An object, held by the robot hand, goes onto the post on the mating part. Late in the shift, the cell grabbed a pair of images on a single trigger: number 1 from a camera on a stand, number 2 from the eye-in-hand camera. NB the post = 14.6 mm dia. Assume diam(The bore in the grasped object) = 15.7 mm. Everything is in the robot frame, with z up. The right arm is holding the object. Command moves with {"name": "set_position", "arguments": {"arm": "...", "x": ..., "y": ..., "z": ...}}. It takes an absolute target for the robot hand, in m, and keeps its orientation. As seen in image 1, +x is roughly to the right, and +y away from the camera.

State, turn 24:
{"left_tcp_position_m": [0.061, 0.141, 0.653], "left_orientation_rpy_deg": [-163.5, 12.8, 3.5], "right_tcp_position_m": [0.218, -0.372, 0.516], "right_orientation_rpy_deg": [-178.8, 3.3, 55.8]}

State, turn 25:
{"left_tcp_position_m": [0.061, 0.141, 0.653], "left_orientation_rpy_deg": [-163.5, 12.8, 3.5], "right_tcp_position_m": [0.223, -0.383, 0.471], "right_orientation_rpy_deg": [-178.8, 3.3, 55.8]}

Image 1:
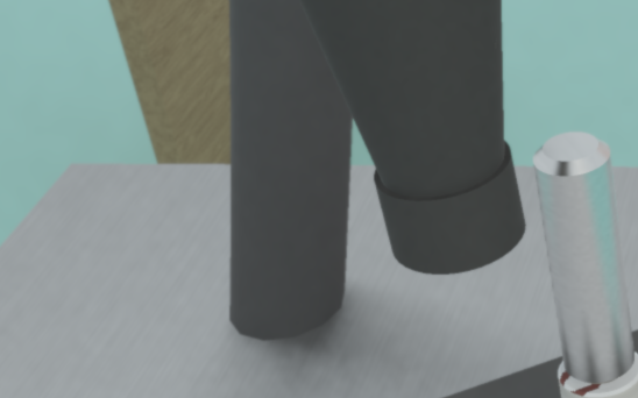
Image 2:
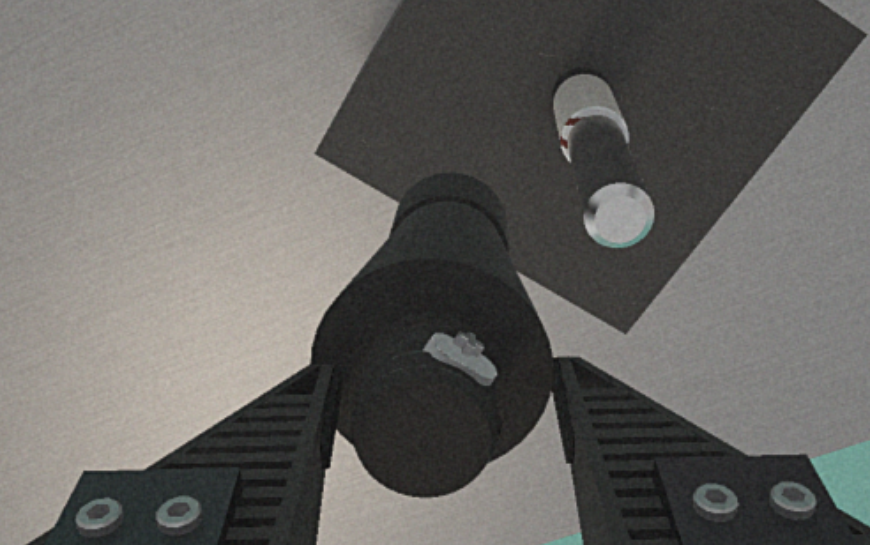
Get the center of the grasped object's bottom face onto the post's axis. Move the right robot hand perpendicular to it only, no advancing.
{"name": "set_position", "arguments": {"arm": "right", "x": 0.242, "y": -0.354, "z": 0.471}}

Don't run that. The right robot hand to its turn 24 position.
{"name": "set_position", "arguments": {"arm": "right", "x": 0.218, "y": -0.372, "z": 0.516}}
